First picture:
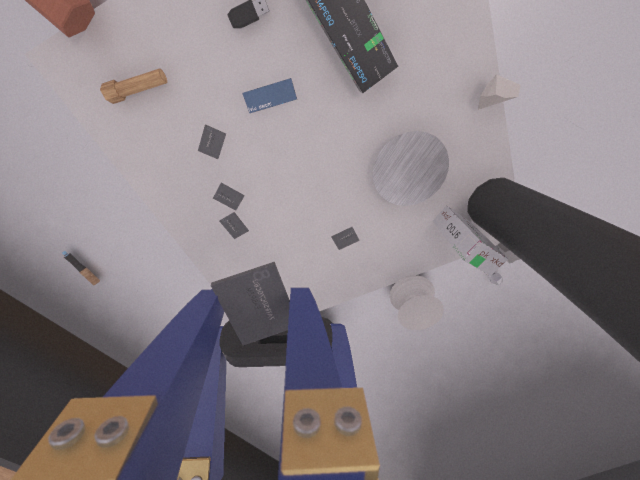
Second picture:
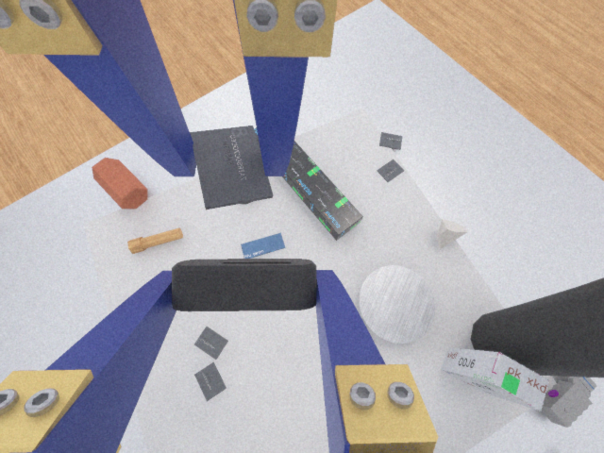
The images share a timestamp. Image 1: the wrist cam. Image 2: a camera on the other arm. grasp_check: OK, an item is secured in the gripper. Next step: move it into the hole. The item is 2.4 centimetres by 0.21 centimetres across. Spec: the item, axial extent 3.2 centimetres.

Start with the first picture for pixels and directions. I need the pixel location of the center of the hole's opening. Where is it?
(285, 339)

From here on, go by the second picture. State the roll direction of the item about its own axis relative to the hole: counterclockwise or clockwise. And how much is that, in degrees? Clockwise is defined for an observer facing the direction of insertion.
counterclockwise, 11.9°

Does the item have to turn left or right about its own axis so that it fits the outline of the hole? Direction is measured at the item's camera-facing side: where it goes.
left

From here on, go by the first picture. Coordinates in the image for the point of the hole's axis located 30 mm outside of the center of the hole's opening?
(283, 310)

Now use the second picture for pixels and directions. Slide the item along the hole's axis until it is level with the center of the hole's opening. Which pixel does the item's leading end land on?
(240, 265)

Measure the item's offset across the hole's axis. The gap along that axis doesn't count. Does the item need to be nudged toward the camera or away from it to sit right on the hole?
Away from it

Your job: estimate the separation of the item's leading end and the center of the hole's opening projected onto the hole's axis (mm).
22.4 mm

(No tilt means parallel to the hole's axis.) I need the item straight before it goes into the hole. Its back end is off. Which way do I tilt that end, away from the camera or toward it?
Toward the camera.

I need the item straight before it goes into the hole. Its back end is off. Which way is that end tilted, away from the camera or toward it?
Away from the camera.

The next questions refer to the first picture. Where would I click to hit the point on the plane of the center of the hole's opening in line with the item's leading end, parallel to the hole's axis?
(274, 353)

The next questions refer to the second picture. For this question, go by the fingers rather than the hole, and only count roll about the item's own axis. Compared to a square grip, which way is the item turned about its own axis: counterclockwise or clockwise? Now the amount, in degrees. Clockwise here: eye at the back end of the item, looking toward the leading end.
counterclockwise, 9.1°

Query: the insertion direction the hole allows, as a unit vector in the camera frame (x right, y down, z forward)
[0.00, 1.00, 0.03]

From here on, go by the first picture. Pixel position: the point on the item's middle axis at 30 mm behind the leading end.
(244, 277)

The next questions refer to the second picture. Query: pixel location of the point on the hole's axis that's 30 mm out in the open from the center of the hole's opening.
(256, 183)

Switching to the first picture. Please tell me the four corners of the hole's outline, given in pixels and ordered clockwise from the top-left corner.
(258, 335), (312, 334), (312, 342), (258, 343)

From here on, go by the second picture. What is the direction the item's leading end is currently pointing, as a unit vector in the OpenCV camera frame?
[0.28, 0.91, -0.32]

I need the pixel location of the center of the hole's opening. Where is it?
(256, 262)

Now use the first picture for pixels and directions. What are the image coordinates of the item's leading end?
(271, 334)

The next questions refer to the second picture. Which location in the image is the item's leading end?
(240, 202)
